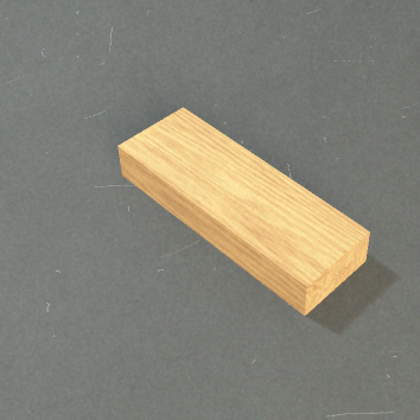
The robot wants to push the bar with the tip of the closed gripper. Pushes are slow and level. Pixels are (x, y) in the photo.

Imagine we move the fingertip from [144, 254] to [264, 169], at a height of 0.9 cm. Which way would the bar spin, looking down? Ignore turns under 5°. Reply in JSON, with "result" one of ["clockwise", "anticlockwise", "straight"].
{"result": "clockwise"}
